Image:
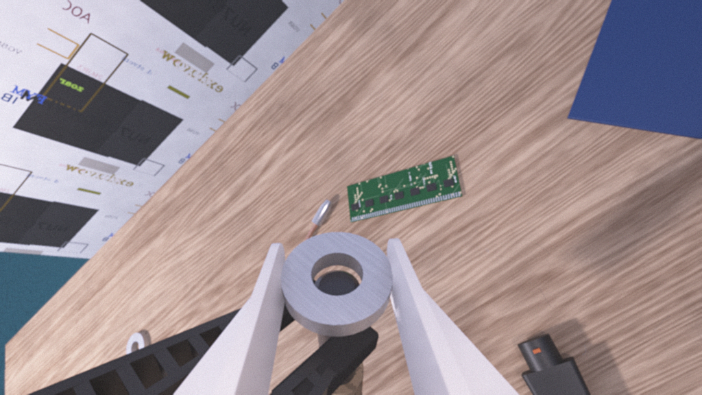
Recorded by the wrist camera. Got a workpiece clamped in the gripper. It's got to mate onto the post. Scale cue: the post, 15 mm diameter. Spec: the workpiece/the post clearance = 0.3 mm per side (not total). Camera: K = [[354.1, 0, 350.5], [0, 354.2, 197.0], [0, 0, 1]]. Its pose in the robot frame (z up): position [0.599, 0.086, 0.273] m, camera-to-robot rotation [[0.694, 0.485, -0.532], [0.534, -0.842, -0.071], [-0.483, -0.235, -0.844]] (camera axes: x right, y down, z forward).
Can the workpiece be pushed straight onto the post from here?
Yes. It's lined up and straight, so slide it straight on.
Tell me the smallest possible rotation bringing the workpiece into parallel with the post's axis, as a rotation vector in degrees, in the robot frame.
[1, 0, 0]
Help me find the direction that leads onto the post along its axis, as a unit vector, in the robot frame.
[0.00, -0.68, -0.73]
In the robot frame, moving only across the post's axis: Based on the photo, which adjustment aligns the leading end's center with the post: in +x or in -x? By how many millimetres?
-x, 0.2 mm
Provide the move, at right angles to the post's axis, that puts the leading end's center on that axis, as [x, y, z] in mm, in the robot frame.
[-0.2, 0.0, 0.0]
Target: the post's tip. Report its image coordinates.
(336, 286)
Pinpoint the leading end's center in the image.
(337, 285)
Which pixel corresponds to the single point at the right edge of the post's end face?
(354, 285)
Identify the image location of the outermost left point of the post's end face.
(318, 286)
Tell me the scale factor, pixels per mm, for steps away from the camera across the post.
2.7
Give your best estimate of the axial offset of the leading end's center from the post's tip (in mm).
0.4 mm
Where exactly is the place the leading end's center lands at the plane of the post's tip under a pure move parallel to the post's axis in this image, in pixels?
(337, 286)
